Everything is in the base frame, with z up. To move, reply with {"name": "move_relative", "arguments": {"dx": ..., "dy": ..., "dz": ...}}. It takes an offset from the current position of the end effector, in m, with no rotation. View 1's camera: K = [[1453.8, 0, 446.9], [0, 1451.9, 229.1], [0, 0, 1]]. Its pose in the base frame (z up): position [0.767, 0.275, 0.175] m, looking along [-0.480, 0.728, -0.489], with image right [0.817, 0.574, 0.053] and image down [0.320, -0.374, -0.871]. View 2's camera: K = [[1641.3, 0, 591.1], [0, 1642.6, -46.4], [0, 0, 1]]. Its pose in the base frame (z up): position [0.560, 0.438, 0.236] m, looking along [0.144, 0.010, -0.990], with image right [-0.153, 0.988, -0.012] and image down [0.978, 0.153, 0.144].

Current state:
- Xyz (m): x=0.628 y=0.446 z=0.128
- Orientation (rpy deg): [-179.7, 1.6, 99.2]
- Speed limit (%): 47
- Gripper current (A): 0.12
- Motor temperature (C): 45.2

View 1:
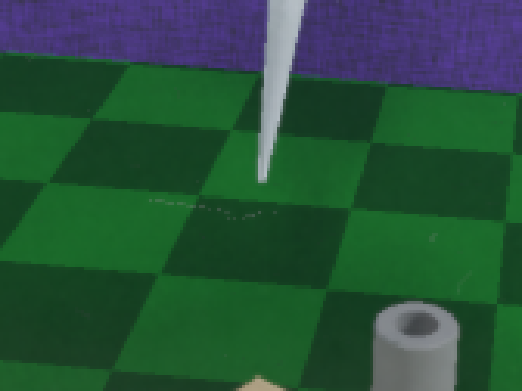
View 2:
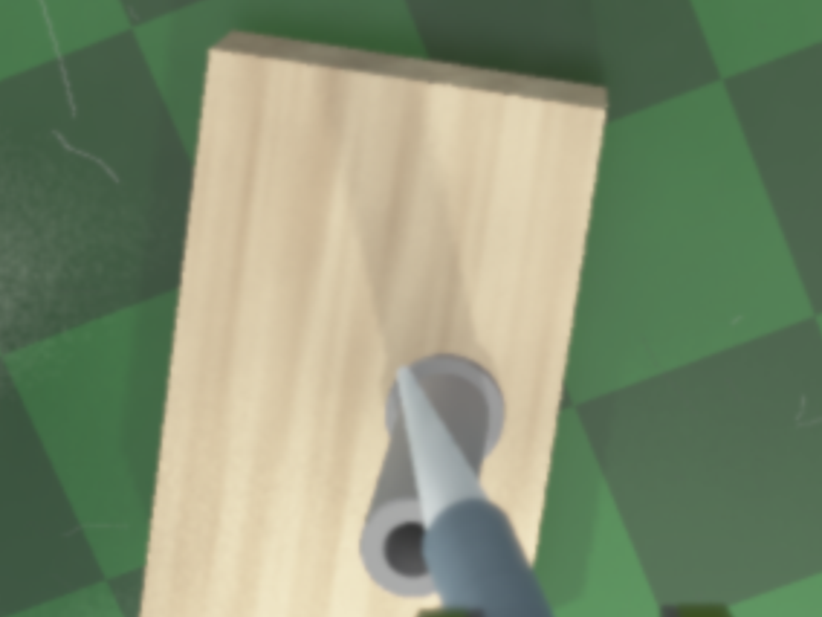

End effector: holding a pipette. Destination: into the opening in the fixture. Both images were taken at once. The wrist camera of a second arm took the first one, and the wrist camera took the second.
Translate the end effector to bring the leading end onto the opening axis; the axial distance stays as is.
{"name": "move_relative", "arguments": {"dx": 0.029, "dy": 0.003, "dz": 0.000}}
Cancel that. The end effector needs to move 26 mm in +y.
{"name": "move_relative", "arguments": {"dx": 0.000, "dy": 0.026, "dz": 0.000}}
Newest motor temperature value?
45.2 C
